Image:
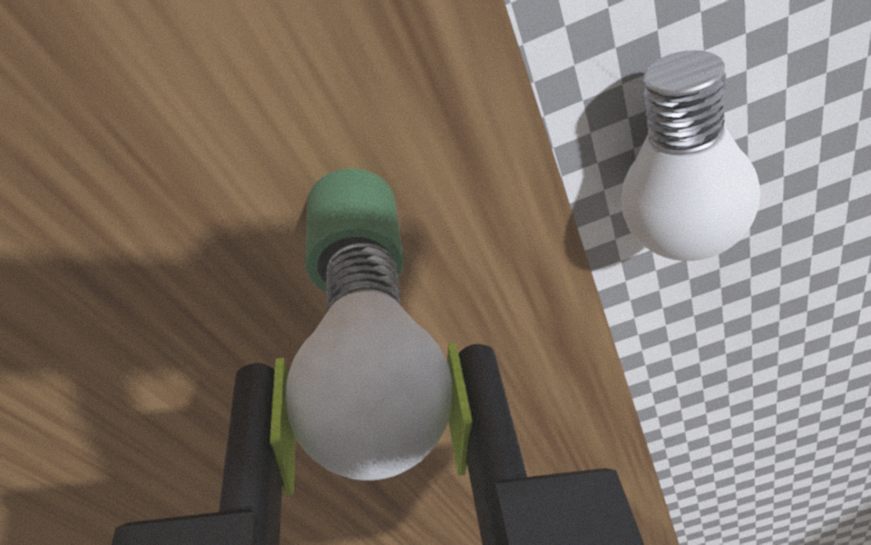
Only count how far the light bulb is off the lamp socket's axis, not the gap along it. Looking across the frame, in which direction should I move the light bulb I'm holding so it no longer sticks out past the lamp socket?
To the left.
